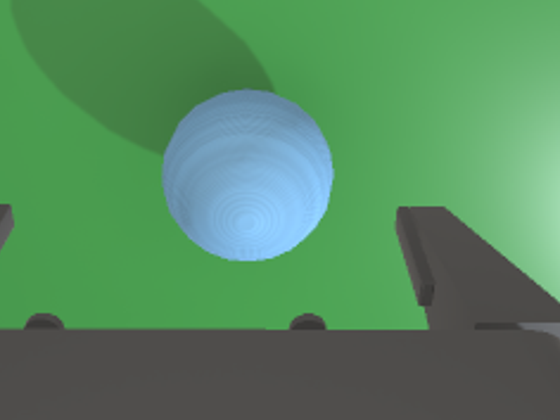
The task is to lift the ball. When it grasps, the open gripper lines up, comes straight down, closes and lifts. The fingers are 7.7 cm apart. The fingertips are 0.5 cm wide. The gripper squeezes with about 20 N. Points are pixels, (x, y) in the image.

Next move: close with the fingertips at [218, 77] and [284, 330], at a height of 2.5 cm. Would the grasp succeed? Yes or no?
Yes
